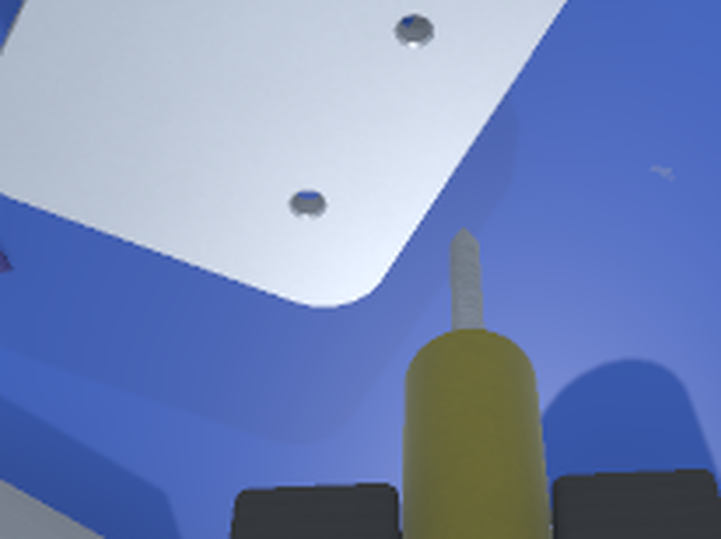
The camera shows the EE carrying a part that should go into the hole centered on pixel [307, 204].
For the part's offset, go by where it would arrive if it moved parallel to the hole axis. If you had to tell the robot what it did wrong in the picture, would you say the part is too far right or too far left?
I'd say it's too far right.

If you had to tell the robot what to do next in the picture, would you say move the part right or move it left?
I'd say move it left.

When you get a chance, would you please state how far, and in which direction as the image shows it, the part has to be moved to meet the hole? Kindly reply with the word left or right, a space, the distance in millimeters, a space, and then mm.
left 13 mm

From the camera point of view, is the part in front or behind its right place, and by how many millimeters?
In front, 8 mm

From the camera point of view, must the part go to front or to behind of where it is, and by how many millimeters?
To behind, 8 mm

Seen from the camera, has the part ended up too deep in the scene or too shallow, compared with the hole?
Too shallow

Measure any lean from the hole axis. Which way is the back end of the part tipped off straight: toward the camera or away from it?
The back end is tipped toward the camera.

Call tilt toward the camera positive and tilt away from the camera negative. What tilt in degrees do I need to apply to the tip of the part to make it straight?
+15°

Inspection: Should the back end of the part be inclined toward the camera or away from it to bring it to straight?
The back end should be inclined 15° away from the camera.
